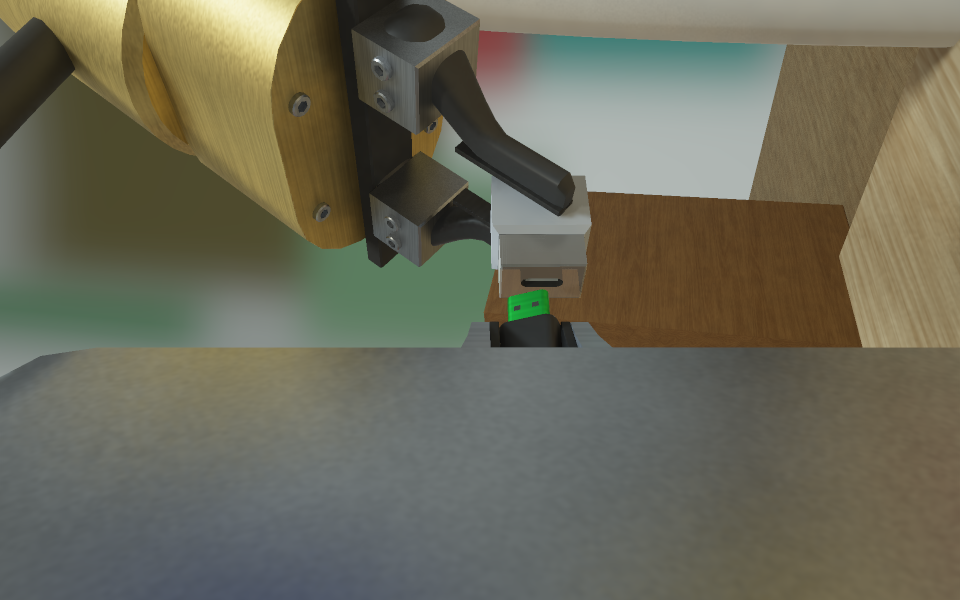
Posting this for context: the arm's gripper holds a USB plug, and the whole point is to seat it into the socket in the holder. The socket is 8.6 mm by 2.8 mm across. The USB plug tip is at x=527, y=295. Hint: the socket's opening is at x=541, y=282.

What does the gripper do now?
Roll the USB plug 22° clockwise, as seen from its tail end. Shift the USB plug 3.0 mm right and 3.0 mm farther from the camera. Then guide it straight in.

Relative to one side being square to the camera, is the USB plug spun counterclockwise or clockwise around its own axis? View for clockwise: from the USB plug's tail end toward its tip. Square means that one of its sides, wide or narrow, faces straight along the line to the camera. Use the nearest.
counterclockwise

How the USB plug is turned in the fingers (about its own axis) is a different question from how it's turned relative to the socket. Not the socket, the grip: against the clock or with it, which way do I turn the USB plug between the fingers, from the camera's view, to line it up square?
with

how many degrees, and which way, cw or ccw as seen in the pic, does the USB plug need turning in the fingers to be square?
22° cw

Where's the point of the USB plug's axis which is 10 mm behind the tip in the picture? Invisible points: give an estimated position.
x=529, y=338

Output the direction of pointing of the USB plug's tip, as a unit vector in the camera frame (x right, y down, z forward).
[0.00, -0.81, 0.58]

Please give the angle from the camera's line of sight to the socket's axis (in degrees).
53°

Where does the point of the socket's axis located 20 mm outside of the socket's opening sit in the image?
x=547, y=368

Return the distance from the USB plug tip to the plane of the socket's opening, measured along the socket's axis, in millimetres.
5.1 mm

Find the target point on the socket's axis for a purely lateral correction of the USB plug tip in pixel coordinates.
x=543, y=303

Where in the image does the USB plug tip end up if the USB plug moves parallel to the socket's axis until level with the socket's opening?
x=526, y=274

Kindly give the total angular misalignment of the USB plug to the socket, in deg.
0°
